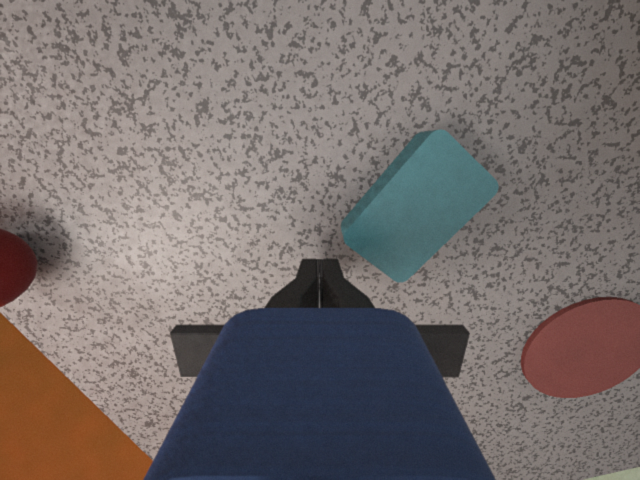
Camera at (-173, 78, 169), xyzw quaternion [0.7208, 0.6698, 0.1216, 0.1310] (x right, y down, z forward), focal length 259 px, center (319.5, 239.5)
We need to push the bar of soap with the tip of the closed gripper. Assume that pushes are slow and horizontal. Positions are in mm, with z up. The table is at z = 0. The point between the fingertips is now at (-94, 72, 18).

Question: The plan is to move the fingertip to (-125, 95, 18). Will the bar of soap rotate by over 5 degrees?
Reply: Yes.
